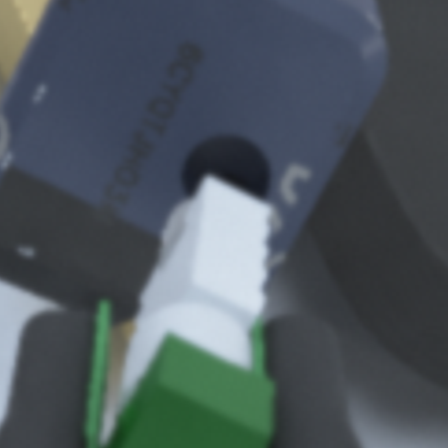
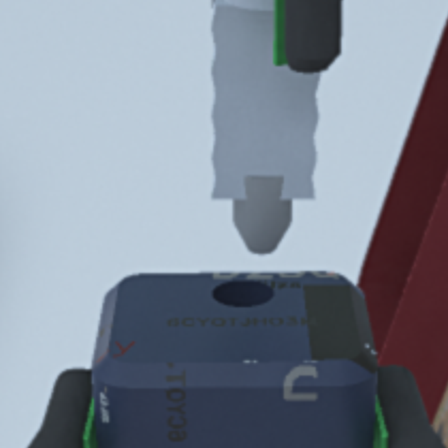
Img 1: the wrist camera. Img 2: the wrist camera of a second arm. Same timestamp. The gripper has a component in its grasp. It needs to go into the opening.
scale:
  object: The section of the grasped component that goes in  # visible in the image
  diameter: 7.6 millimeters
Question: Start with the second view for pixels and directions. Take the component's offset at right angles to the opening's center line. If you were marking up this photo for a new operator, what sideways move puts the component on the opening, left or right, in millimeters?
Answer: Left, 2 mm
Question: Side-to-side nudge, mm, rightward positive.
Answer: -2 mm
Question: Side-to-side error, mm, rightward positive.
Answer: 2 mm
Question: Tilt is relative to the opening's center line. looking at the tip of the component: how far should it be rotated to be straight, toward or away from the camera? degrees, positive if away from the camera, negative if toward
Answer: -1.8°
